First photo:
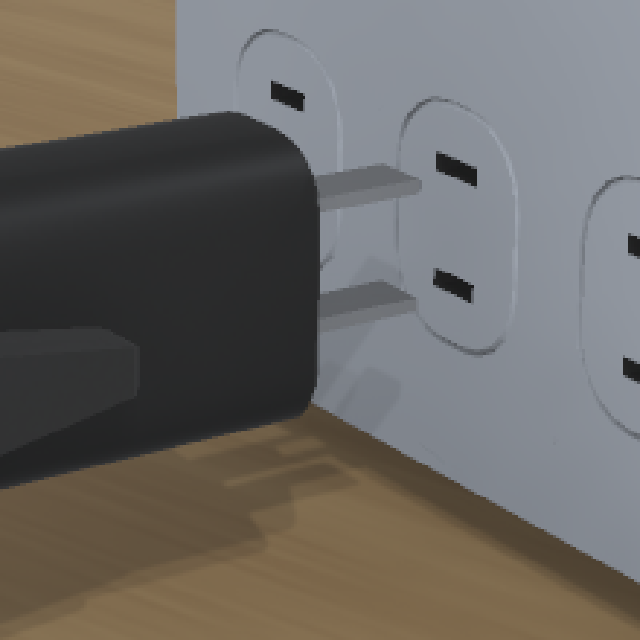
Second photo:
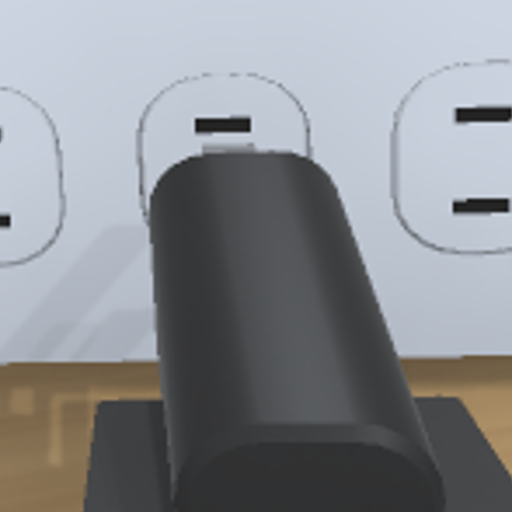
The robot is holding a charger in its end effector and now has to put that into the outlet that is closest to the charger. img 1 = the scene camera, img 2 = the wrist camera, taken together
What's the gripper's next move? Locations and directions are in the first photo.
It's lined up and straight, so guide it straight in.

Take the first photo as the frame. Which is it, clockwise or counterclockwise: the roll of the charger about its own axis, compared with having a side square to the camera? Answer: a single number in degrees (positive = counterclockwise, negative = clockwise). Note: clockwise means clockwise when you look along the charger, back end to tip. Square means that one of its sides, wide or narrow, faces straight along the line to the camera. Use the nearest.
-22
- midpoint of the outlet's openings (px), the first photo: (455, 227)
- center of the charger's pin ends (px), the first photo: (403, 236)
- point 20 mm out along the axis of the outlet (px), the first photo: (294, 260)
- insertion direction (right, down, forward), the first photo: [0.76, -0.22, 0.61]
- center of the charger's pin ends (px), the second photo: (229, 195)
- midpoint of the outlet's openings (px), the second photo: (224, 170)
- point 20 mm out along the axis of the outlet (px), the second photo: (241, 253)
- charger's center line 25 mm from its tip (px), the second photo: (253, 311)
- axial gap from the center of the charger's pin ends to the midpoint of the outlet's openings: 6.7 mm
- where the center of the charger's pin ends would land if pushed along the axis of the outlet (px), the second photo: (224, 169)
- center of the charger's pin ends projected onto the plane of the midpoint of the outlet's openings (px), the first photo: (455, 226)
